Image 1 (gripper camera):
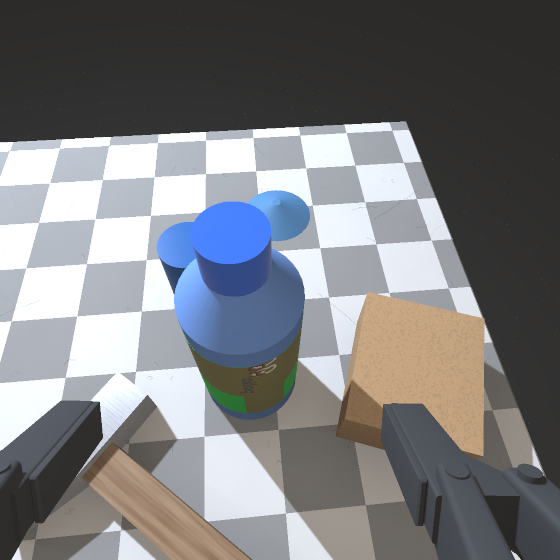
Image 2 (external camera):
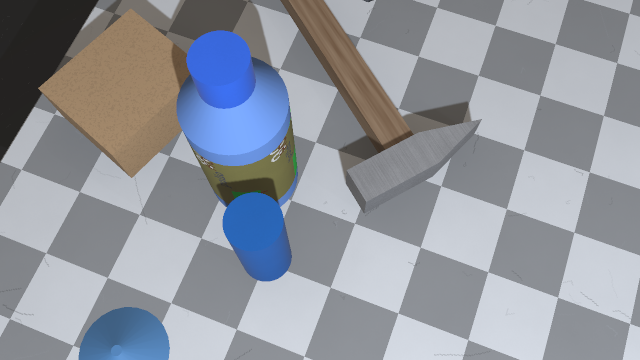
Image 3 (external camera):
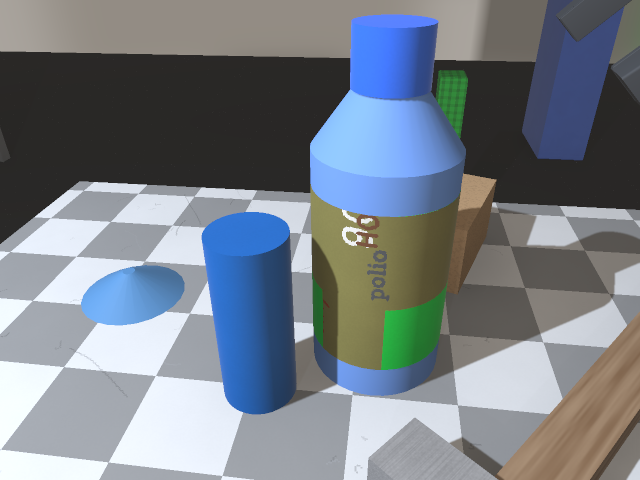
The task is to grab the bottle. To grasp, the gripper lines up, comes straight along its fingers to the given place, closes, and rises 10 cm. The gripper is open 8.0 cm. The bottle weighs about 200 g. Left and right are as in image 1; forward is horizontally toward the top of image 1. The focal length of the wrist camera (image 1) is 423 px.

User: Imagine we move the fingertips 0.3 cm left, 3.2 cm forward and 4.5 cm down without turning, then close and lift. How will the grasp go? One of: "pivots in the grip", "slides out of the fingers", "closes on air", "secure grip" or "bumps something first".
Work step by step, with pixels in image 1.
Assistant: Open fingertips: (150, 368) and (341, 370)
Their height above the table: 8.8 cm
Way in: clear.
The fingers overlap it by 0.2 cm from their tips.
They meet a corner or a slope.
That's too steep for friction to hold.
Answer: slides out of the fingers

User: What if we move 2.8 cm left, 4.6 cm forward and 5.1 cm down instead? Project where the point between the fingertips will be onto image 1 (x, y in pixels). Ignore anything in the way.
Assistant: (192, 345)

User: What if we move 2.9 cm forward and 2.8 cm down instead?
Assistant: (250, 362)
